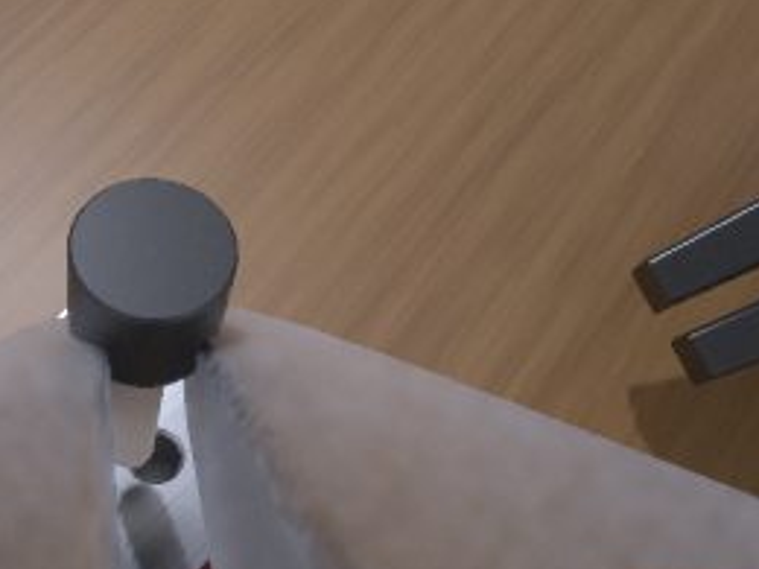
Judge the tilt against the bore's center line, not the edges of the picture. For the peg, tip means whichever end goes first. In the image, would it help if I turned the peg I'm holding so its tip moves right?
Yes
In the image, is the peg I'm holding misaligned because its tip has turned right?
No
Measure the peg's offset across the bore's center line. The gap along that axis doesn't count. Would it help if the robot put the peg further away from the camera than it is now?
Yes
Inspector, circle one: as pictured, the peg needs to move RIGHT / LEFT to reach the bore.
Right
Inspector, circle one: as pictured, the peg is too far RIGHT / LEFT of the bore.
Left
